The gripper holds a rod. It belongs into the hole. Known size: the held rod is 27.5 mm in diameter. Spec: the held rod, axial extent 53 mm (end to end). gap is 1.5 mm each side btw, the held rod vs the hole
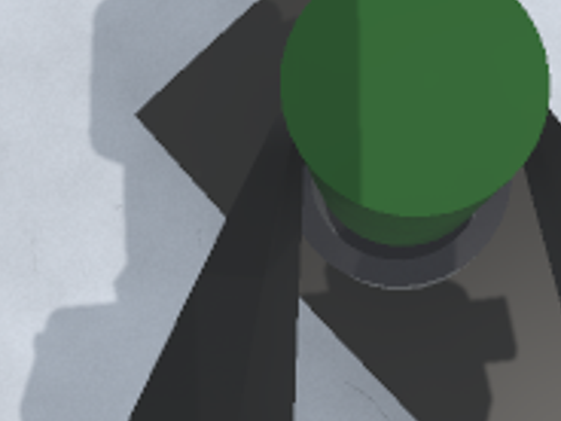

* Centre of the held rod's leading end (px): (402, 155)
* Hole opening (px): (398, 172)
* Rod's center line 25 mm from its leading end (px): (407, 128)
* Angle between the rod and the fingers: 34°
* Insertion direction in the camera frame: [-0.02, 0.13, 0.99]
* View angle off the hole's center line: 8°
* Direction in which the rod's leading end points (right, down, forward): [-0.05, 0.12, 0.99]
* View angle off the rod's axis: 8°
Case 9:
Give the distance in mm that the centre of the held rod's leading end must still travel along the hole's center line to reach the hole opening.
Hard to tell from nearly end-on: probably 10 to 28 mm. A look from the side would settle it.
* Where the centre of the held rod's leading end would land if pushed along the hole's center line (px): (404, 174)
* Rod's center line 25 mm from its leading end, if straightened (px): (399, 126)
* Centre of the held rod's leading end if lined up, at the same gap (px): (395, 152)
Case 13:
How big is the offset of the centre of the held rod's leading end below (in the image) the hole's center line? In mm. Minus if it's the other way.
0
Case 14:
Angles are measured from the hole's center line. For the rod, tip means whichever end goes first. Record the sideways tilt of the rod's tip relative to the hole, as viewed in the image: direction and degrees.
Left, 2°
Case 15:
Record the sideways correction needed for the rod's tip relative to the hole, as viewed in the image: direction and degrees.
Right, 2°
